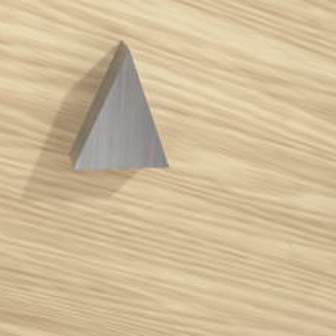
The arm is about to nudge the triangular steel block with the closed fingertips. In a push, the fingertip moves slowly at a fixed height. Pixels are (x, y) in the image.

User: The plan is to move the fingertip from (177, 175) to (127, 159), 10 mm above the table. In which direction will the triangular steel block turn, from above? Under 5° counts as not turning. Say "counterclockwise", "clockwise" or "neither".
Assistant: neither
